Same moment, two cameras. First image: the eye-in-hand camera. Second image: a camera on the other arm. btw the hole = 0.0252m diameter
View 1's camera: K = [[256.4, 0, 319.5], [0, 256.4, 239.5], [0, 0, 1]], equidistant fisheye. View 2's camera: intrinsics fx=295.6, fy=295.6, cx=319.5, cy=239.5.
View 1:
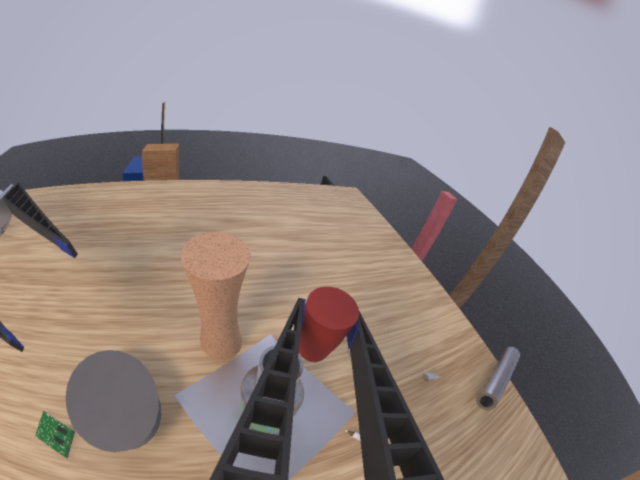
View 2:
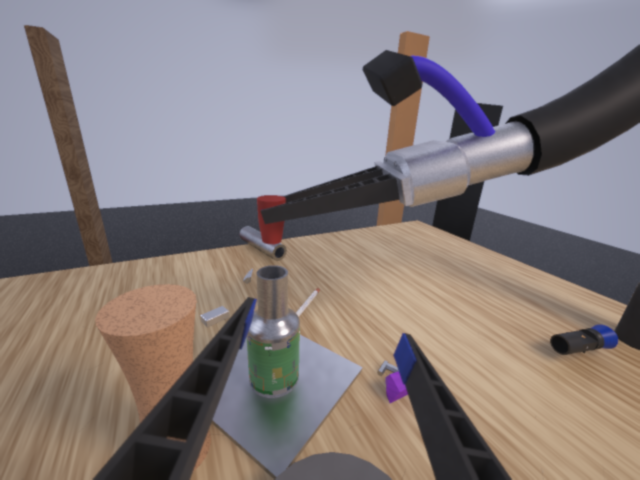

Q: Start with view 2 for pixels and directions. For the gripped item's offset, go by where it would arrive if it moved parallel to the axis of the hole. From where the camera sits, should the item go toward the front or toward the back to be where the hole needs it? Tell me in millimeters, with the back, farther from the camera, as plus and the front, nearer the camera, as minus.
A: -15.3 mm
